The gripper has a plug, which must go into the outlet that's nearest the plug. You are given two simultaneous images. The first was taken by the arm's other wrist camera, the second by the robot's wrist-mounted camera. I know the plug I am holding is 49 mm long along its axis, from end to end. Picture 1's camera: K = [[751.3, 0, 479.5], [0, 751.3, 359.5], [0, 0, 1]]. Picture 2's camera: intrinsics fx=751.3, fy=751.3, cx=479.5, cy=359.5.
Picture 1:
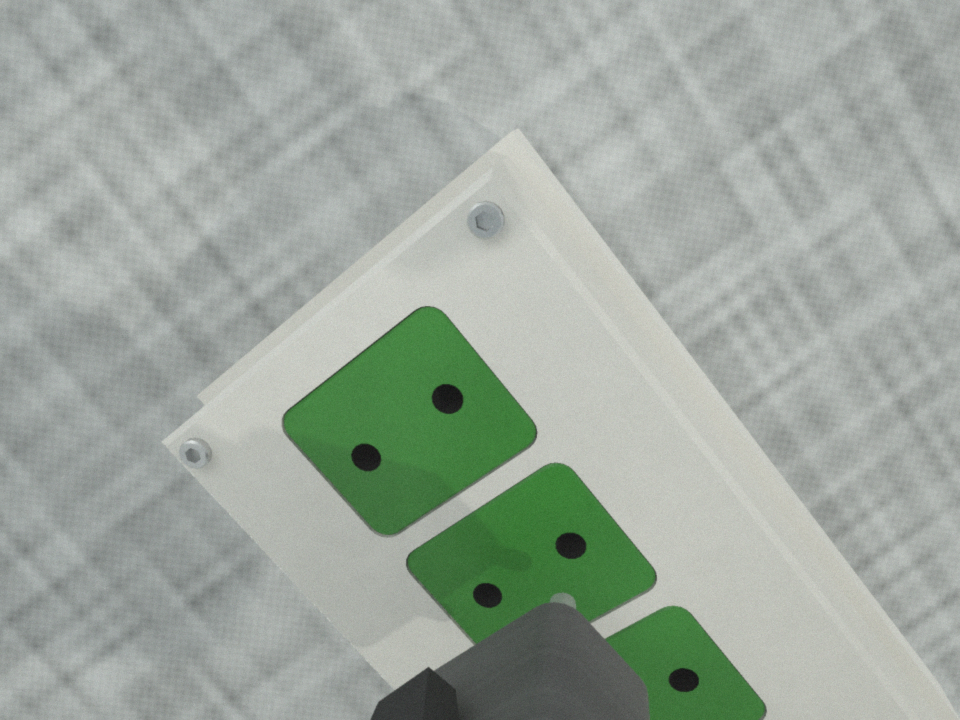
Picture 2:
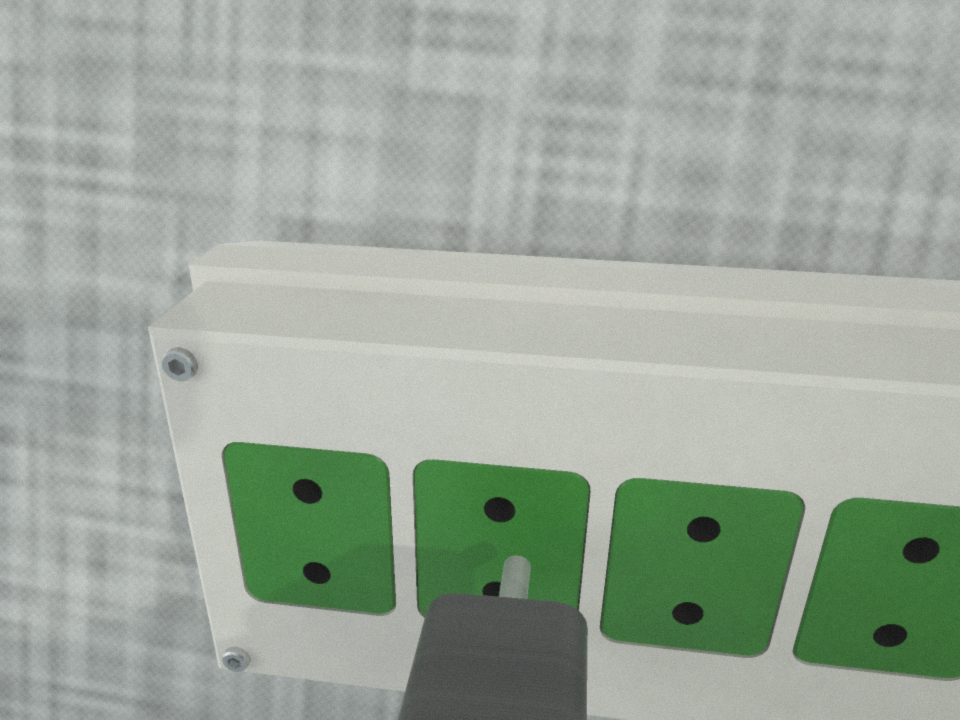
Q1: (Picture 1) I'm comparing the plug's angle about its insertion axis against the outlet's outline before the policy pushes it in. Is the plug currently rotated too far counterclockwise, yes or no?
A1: Yes.
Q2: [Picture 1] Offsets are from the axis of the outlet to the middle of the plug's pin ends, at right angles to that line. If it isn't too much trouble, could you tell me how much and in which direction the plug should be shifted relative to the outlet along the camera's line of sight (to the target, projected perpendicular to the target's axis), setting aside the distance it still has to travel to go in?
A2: 6.1 mm toward the camera
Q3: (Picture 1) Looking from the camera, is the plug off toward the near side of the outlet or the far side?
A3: Far side
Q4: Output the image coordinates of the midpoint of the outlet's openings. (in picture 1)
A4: [528, 571]
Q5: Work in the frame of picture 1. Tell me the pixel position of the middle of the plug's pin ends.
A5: [519, 628]
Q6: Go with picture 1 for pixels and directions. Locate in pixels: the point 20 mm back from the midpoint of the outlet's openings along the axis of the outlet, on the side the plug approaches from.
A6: [516, 647]
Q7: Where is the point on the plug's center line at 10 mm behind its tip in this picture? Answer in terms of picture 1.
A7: [513, 669]
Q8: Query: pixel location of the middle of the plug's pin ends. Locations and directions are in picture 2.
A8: [517, 606]
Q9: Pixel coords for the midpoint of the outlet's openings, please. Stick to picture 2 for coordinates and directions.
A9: [498, 552]
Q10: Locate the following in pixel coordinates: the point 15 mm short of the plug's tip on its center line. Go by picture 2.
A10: [508, 679]
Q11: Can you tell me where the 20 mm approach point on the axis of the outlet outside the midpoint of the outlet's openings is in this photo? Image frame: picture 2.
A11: [483, 640]
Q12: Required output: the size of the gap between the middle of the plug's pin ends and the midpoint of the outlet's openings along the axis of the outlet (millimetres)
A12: 8.0
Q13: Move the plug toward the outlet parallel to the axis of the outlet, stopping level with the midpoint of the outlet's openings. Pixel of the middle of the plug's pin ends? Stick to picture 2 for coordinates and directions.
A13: [521, 573]
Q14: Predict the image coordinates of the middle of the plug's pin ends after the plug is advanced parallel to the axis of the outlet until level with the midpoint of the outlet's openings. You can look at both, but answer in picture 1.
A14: [524, 599]
